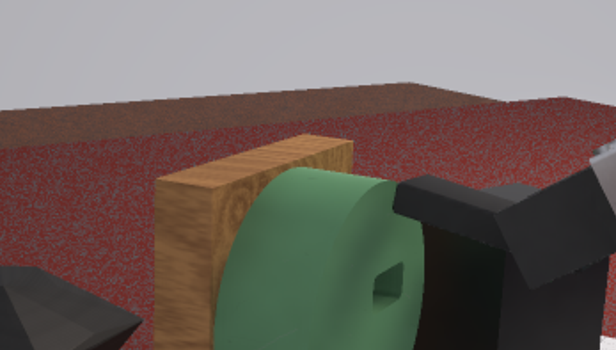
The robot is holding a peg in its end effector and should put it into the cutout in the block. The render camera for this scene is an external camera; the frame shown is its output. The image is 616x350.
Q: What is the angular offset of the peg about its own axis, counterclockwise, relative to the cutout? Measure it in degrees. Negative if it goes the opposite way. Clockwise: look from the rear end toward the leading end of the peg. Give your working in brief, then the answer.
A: Across its leading end, its midline runs from (406, 204) to (411, 179)
Matched to the cutout, that would run from (406, 204) to (410, 180)
So it's rolled about 2° clockwise
So: -2
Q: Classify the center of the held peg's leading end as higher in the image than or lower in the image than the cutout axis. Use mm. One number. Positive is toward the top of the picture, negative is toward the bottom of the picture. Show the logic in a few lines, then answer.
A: Leading end at (408, 192), cutout at (388, 287)
Gap along the axis ≈ 4.5 mm
Pushed straight in, it lands at (394, 189)
Its miss has a component of 97.5 px toward the top of the picture
Scale that way ≈ 3.38 px/mm
Offset = 97.5 / 3.38 = 28.8 mm
So: 28.8
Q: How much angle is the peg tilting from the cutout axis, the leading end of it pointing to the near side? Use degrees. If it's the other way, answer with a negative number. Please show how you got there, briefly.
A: If it were straight, the peg would be seen about 69° from end-on
It's seen about 66° from end-on
Its rear end leans 69 - 66 = 3° to the near side, so its leading end points to the far side
So: -3
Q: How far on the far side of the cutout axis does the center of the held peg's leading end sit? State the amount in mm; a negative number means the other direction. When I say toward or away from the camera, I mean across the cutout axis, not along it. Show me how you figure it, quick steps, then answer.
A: Leading end at (408, 192), cutout at (388, 287)
Gap along the axis ≈ 4.5 mm
Pushed straight in, it lands at (394, 189)
Its miss has a component of 10.6 px to the near side
Scale that way ≈ 1.26 px/mm
Offset = 10.6 / 1.26 = 8.4 mm
So: -8.4
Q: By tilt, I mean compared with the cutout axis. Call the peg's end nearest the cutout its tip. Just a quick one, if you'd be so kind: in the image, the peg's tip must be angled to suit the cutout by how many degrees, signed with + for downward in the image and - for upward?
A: +9°
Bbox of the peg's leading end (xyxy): [392, 176, 424, 208]
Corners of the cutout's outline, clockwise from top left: (373, 277), (404, 259), (401, 297), (371, 317)
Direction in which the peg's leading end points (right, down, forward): [-0.87, -0.30, 0.38]
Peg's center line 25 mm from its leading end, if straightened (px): (489, 204)
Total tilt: 9 degrees
